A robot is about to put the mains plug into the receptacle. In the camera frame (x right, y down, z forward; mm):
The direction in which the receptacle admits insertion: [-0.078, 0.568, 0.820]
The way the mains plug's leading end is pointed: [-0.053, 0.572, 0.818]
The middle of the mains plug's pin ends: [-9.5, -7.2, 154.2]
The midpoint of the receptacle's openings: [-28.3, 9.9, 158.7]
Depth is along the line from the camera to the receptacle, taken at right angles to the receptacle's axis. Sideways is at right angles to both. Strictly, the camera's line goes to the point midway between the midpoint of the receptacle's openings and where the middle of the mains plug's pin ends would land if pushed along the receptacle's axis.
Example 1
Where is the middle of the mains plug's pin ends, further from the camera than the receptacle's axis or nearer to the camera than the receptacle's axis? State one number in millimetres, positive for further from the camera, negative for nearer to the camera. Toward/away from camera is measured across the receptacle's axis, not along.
9.7
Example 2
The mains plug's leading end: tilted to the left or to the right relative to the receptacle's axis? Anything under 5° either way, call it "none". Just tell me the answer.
none
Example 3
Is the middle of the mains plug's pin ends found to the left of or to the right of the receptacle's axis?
Right
